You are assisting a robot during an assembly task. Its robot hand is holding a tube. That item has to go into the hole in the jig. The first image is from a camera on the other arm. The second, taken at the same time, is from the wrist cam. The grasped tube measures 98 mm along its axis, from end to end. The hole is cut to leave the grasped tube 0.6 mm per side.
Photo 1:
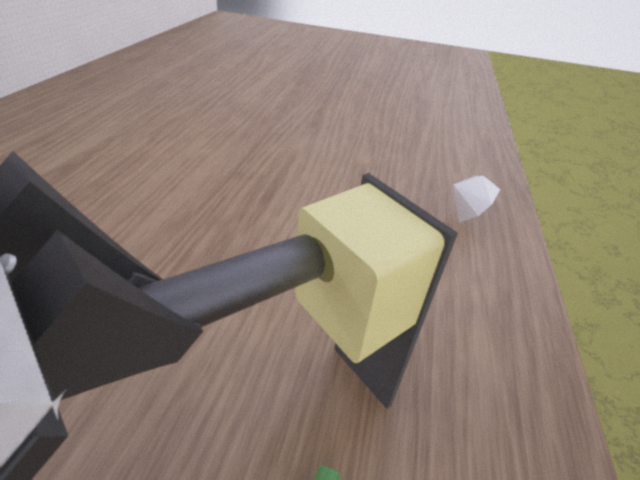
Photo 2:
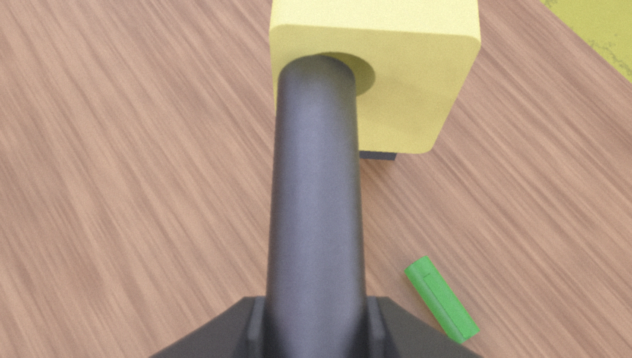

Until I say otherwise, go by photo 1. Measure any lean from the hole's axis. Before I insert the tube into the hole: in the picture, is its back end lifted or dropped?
Lifted
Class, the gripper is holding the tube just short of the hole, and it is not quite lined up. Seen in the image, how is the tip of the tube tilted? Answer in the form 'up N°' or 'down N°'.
down 3°
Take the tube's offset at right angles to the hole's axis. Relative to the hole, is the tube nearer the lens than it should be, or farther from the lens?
Farther
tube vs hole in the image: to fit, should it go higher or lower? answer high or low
low
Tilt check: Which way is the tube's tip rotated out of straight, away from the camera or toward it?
The tip is rotated 9° away from the camera.
